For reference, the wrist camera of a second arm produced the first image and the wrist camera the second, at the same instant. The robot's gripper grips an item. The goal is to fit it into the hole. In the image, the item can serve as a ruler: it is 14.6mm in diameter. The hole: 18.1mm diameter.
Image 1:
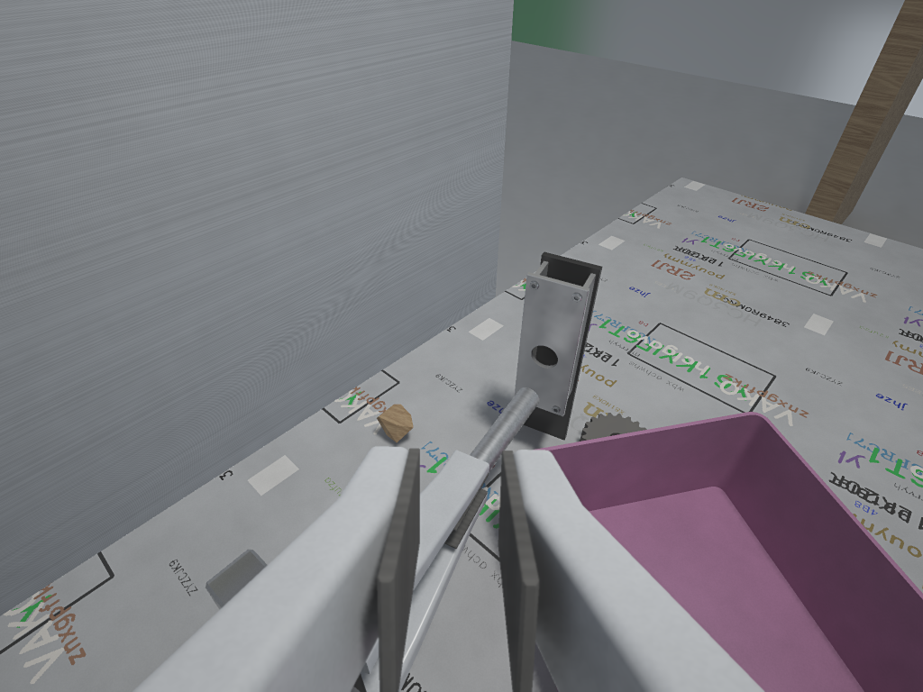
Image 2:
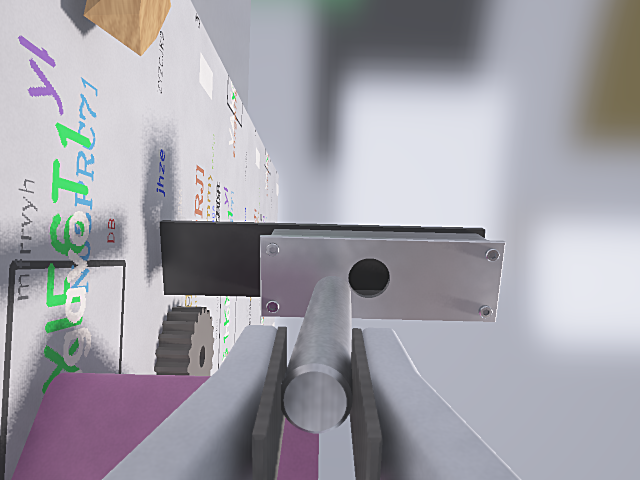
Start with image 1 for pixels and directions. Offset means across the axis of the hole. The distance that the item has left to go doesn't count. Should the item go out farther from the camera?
No
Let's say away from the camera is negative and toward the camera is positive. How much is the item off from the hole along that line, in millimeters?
-15.8 mm
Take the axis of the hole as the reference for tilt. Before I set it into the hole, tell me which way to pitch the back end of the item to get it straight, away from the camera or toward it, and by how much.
Toward the camera by 5°
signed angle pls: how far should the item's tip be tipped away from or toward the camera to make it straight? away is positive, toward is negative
+5°
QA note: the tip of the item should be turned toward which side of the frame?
Left
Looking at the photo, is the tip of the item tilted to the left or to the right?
To the right.
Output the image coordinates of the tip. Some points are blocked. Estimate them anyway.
(529, 395)
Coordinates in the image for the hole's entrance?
(544, 357)
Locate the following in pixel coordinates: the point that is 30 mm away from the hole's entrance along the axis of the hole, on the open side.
(527, 386)
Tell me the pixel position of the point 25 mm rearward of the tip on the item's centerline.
(510, 421)
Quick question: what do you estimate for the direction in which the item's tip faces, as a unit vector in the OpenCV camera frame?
[0.55, -0.58, 0.60]
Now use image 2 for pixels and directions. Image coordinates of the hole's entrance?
(369, 278)
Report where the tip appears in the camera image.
(332, 293)
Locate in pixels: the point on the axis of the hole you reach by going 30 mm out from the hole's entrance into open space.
(377, 304)
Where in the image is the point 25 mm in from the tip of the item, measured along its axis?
(329, 312)
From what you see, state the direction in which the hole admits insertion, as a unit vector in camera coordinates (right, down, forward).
[0.01, -0.24, 0.97]
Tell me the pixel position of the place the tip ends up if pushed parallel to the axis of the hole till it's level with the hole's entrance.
(331, 276)
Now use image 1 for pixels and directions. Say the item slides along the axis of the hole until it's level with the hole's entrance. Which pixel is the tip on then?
(541, 375)
